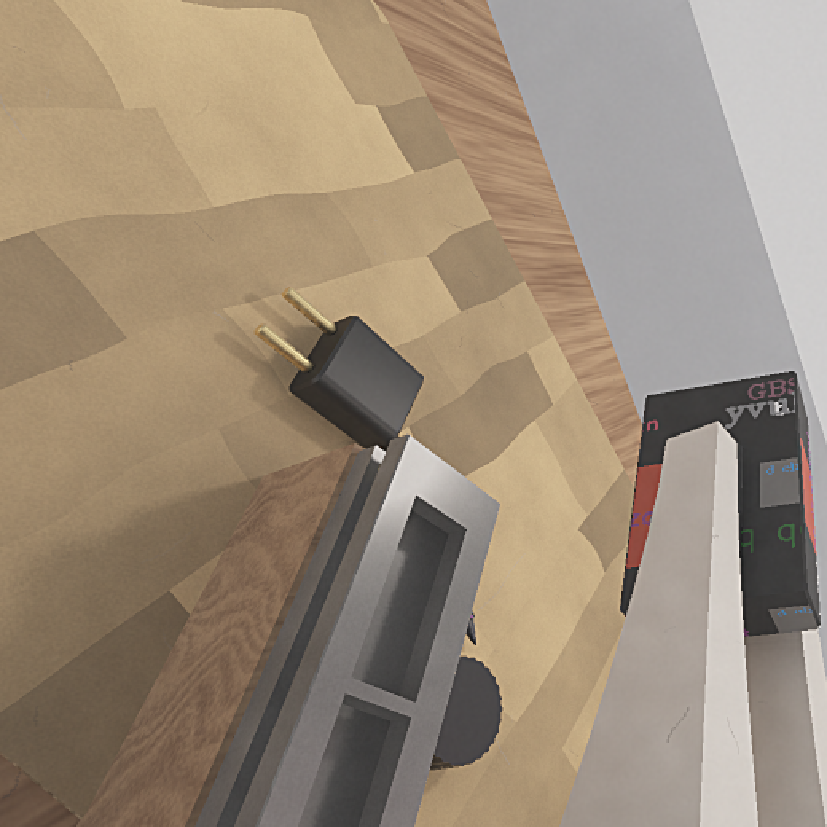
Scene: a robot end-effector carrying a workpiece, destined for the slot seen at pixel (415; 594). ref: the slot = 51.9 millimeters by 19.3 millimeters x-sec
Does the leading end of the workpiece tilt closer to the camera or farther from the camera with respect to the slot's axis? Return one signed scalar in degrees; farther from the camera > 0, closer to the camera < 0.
-9.1

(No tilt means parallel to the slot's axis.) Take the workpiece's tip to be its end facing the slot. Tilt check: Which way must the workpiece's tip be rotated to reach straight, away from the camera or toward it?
The tip must be rotated 9.1° away from the camera.

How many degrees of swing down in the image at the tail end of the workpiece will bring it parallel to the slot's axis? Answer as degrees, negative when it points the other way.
-6.5

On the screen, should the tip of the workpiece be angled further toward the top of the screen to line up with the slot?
No

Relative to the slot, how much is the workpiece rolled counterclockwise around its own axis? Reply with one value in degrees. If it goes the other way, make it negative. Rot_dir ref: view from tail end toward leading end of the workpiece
0.0

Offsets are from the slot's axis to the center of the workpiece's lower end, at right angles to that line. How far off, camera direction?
26 mm too close to the camera.

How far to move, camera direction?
26 mm away from the camera.
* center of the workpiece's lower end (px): [647, 513]
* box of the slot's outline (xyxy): [350, 494, 466, 702]
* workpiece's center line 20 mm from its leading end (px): [751, 499]
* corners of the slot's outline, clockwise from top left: [416, 494], [466, 529], [415, 702], [350, 677]
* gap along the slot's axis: 87 mm
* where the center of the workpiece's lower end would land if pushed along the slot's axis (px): [320, 599]
